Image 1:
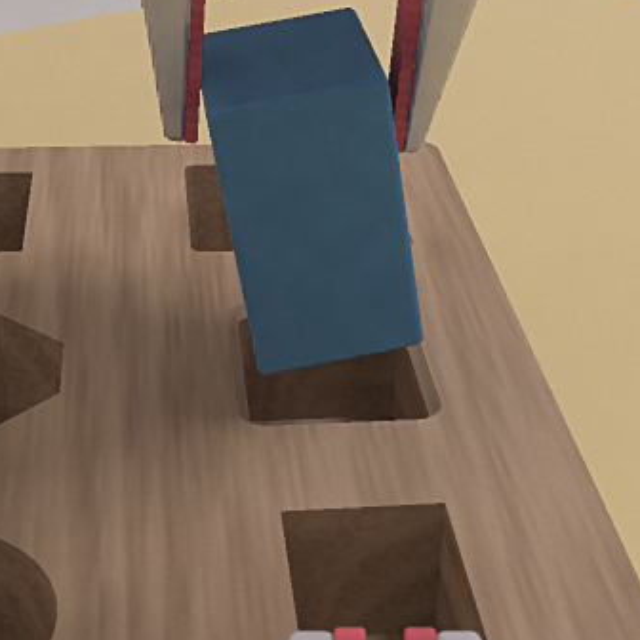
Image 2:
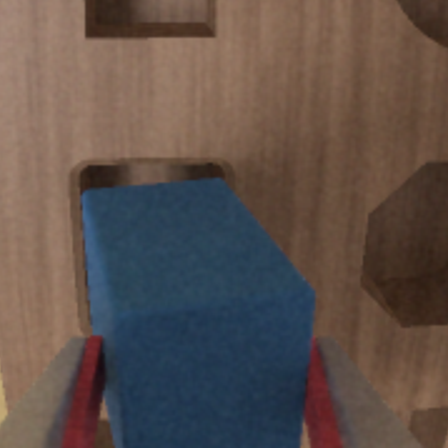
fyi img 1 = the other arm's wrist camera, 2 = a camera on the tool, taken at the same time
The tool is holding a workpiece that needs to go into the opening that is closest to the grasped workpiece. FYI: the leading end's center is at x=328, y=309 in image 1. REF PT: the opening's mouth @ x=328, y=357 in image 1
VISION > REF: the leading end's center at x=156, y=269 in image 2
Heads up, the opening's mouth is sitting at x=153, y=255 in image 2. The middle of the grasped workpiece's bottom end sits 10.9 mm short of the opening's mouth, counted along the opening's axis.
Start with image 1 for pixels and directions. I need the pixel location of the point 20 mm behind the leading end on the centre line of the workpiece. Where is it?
x=310, y=204

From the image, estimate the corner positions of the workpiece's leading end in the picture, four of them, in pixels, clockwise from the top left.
x=246, y=277, x=386, y=250, x=421, y=344, x=263, y=375

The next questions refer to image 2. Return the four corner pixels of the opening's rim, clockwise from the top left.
x=77, y=168, x=226, y=166, x=221, y=332, x=88, y=335

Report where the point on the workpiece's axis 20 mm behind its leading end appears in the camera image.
x=178, y=321

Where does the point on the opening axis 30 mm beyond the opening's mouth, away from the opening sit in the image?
x=155, y=330

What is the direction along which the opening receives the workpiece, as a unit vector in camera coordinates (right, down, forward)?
[-0.07, -0.40, 0.91]

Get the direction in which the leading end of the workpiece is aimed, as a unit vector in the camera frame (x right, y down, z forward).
[-0.25, -0.39, 0.89]

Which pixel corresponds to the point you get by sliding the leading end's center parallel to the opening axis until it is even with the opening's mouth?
x=155, y=246

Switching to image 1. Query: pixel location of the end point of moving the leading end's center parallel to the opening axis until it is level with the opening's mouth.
x=327, y=363

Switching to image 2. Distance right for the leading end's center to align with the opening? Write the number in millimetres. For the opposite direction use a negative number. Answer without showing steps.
-0.5

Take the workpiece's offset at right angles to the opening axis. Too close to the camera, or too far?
Too close.

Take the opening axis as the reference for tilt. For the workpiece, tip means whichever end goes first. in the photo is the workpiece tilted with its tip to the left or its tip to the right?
left
